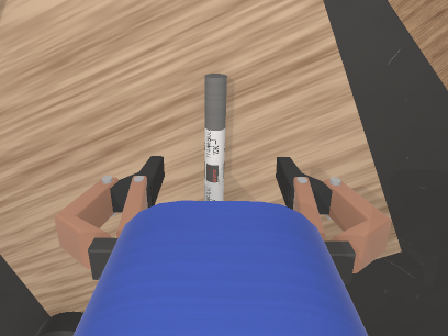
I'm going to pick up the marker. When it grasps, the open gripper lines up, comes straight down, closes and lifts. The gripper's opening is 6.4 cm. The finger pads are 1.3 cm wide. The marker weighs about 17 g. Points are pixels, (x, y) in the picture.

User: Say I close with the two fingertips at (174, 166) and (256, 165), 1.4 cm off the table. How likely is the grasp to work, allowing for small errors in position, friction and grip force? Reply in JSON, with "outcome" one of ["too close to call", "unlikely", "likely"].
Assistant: {"outcome": "too close to call"}
